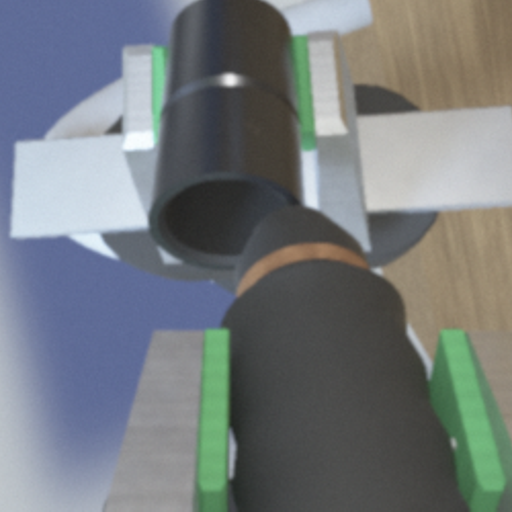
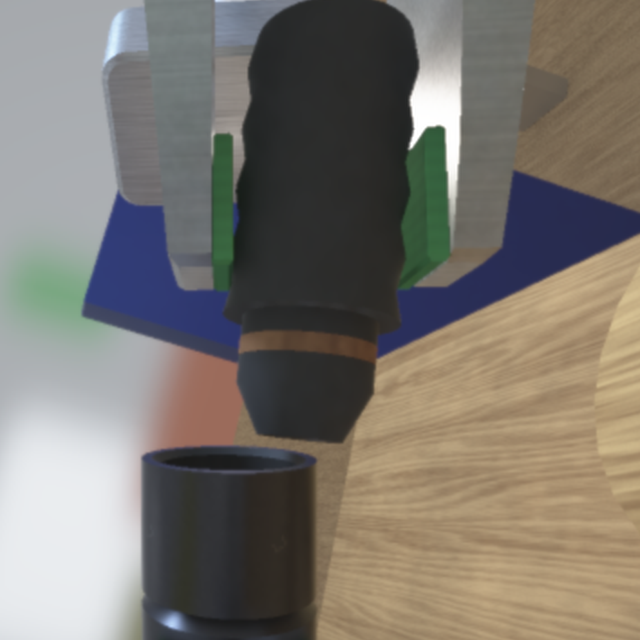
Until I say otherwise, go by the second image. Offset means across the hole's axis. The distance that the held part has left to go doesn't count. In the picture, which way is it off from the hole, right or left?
right
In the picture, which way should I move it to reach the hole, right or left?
left
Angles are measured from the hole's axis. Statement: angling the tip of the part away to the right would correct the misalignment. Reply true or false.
true
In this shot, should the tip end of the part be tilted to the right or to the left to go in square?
It should be tilted to the right.
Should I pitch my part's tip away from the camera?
Yes.
